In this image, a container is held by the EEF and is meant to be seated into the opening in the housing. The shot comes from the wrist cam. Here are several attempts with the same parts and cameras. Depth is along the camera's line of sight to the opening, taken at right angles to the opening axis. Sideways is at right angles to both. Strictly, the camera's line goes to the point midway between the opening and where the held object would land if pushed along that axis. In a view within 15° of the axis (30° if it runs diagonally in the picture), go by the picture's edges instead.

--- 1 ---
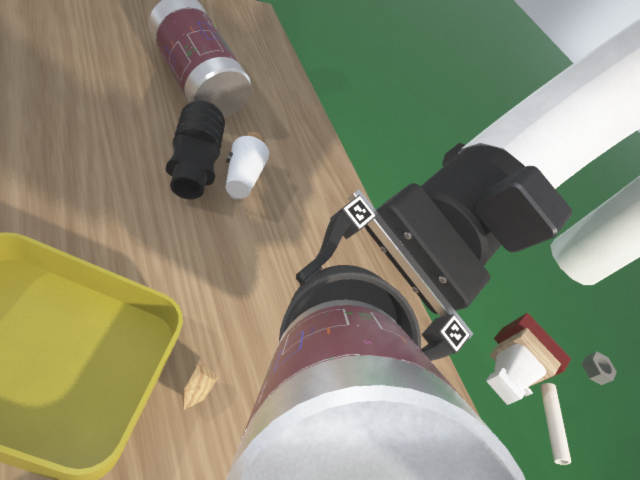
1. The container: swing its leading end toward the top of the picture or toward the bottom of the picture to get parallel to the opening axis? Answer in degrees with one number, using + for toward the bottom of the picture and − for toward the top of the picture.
0
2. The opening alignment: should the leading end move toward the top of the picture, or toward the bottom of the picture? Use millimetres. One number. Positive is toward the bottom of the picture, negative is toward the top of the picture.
-5
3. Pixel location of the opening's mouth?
[350, 343]
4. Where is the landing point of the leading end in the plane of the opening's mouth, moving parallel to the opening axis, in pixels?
[341, 352]
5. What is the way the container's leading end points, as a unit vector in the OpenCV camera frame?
[0.00, -0.01, 1.00]
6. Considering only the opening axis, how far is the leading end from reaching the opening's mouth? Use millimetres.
Unclear from nearly end-on: roughly 17 to 40 mm. A look from the side would help.

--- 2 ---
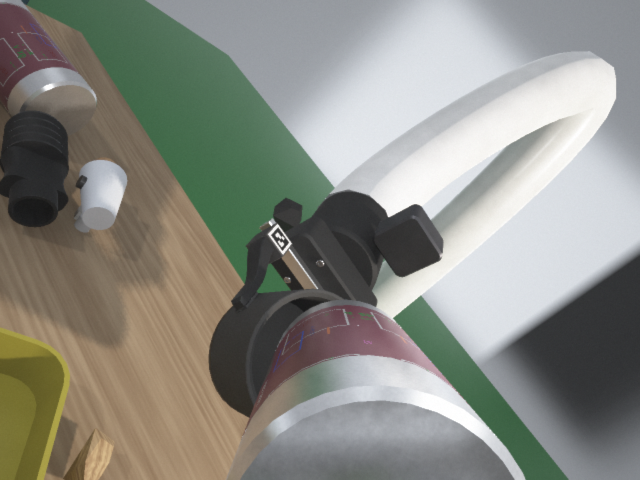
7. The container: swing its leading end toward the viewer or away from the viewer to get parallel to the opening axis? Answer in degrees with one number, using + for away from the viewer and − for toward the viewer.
-29
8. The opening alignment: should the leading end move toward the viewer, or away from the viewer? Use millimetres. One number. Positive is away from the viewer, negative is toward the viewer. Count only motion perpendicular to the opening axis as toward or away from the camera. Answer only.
0
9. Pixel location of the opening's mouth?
[314, 362]
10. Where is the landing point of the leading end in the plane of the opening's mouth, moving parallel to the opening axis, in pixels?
[313, 363]
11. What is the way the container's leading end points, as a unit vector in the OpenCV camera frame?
[0.00, -0.01, 1.00]
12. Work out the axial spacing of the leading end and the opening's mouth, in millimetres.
25

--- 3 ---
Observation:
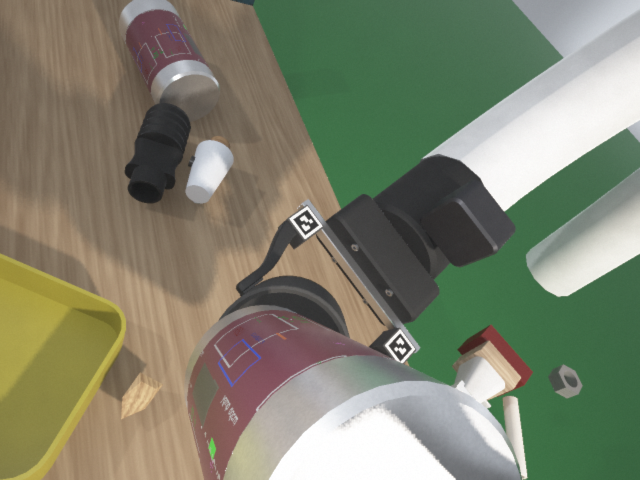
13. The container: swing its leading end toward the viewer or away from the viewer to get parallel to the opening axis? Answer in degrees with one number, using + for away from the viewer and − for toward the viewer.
-9
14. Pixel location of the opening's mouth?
[280, 357]
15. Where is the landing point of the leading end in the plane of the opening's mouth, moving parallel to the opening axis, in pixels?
[268, 357]
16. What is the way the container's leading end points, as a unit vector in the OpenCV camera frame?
[-0.36, 0.00, 0.93]
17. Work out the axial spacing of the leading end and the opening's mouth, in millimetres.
30

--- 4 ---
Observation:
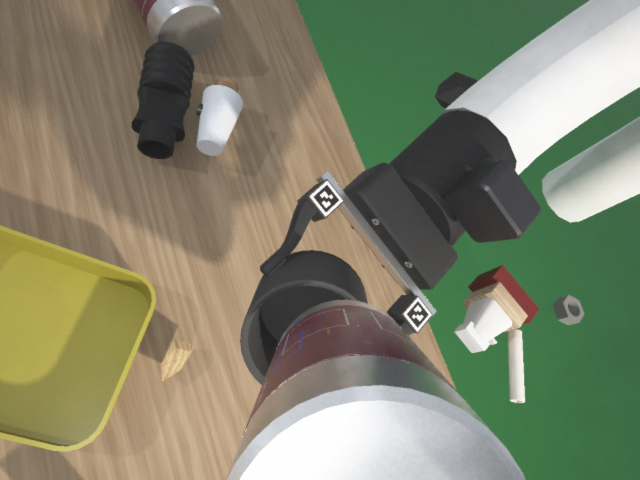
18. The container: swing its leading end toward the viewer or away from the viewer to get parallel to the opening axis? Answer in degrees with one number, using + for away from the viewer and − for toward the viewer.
-14
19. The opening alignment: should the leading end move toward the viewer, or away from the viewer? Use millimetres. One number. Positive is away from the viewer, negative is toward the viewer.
8
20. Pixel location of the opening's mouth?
[307, 343]
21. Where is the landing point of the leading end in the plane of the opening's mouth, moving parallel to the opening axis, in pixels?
[341, 330]
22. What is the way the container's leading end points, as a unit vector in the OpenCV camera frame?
[0.00, -0.01, 1.00]
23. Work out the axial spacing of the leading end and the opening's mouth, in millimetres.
37

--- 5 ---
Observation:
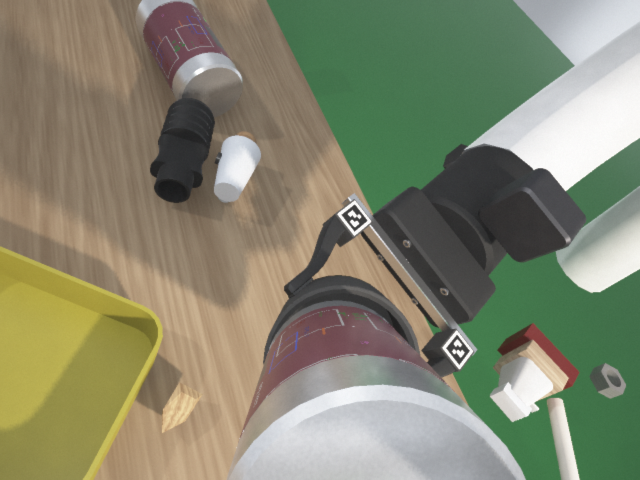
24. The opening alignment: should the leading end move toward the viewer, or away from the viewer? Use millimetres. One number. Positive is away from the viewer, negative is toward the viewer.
-1
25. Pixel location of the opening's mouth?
[342, 364]
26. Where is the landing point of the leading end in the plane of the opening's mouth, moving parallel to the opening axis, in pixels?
[335, 366]
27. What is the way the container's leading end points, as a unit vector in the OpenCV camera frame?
[-0.03, -0.01, 1.00]
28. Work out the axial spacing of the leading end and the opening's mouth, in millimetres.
6

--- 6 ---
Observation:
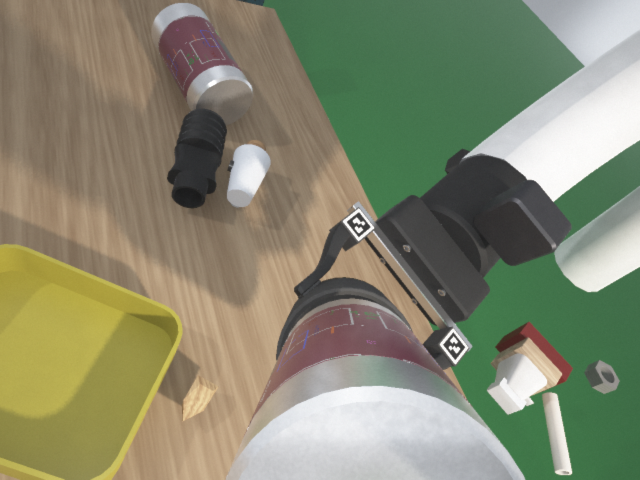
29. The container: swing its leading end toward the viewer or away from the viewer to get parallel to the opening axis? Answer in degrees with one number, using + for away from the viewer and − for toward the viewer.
0
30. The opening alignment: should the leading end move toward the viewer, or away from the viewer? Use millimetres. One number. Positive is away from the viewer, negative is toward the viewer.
3
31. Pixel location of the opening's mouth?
[347, 358]
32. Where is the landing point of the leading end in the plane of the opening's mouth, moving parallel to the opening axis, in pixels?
[347, 351]
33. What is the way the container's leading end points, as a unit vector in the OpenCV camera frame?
[0.03, -0.02, 1.00]
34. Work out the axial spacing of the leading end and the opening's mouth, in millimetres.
27

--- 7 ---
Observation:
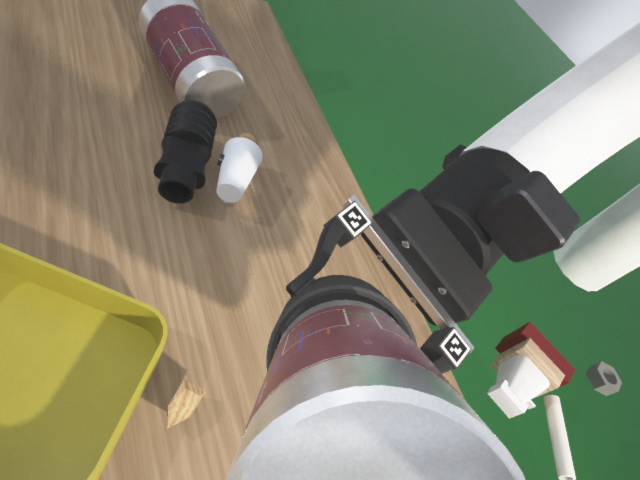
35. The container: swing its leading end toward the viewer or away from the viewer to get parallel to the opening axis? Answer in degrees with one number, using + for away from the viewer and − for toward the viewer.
0
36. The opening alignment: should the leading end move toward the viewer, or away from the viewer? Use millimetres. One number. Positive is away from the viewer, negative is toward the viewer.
0
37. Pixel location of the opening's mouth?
[342, 361]
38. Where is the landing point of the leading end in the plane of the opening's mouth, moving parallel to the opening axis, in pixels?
[342, 361]
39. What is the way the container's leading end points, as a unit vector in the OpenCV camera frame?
[0.00, -0.01, 1.00]
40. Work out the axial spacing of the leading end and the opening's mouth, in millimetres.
12

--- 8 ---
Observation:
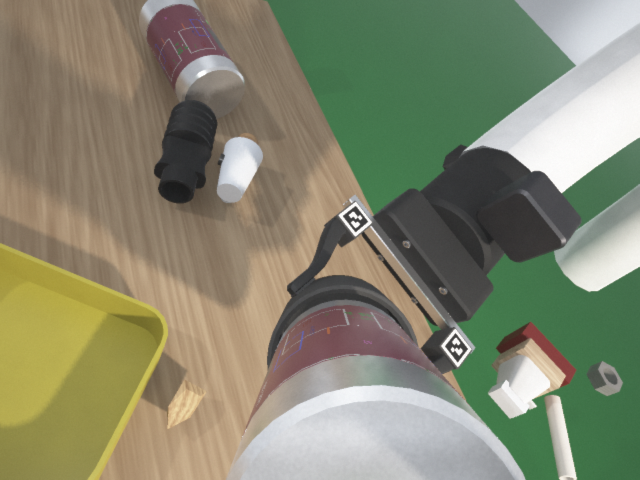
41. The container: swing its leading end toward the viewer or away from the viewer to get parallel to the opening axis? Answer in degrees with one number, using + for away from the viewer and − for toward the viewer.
0
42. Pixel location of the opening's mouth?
[343, 361]
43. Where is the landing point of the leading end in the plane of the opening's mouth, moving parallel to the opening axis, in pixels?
[342, 361]
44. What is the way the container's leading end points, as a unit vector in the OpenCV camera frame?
[0.00, -0.01, 1.00]
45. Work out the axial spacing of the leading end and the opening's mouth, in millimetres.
11
